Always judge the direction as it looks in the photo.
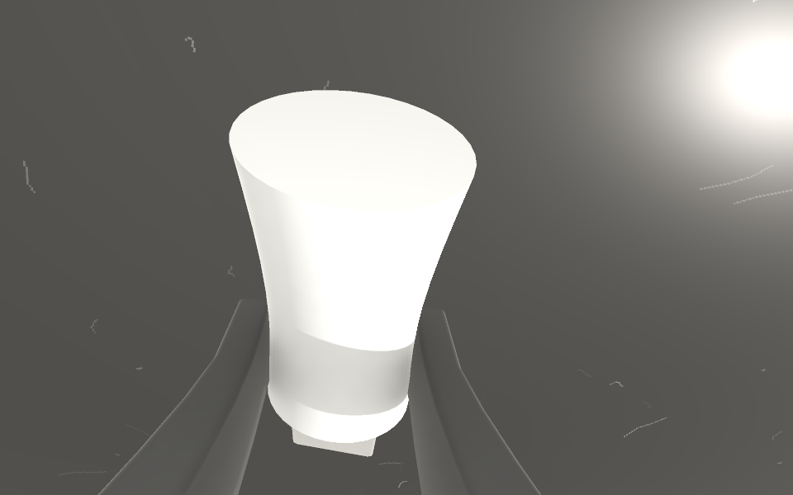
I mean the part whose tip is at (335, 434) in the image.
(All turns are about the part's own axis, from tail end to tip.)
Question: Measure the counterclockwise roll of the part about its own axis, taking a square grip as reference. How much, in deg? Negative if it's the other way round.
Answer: -8
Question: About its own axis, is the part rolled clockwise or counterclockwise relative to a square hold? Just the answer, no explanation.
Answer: Clockwise
